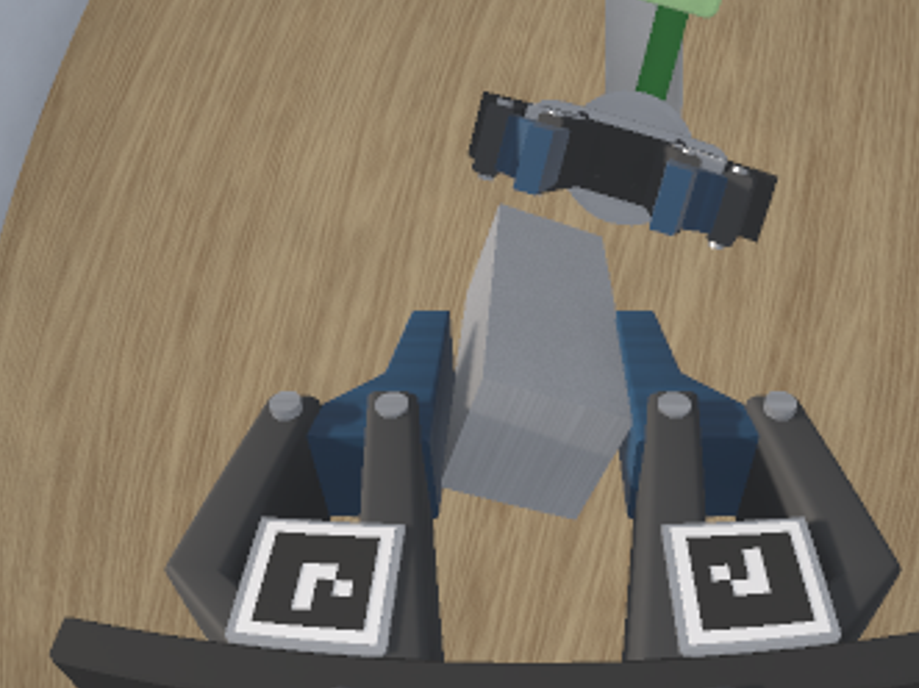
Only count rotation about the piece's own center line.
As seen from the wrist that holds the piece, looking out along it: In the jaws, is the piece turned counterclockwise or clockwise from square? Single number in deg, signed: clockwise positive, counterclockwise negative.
20
